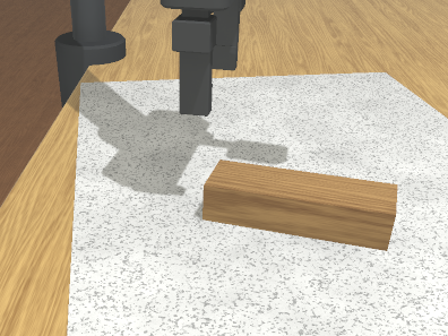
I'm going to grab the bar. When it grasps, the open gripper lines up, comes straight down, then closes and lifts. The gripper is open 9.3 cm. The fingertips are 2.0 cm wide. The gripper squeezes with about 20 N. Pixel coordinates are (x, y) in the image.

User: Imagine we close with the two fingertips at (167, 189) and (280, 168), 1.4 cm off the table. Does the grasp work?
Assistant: No
